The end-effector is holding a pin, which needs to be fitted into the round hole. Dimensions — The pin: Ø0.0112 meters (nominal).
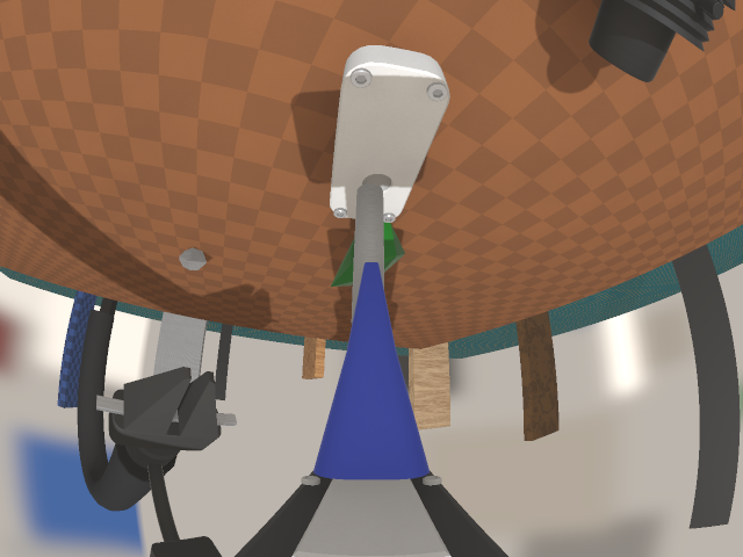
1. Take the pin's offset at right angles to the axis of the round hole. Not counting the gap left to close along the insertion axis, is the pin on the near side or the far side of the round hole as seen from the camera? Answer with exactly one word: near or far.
far
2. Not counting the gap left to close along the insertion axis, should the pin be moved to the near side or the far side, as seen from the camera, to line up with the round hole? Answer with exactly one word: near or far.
near
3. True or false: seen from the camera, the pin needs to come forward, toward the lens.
True
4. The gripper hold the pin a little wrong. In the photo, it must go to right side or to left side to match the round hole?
Right side
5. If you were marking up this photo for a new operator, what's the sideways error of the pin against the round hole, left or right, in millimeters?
Left, 3 mm
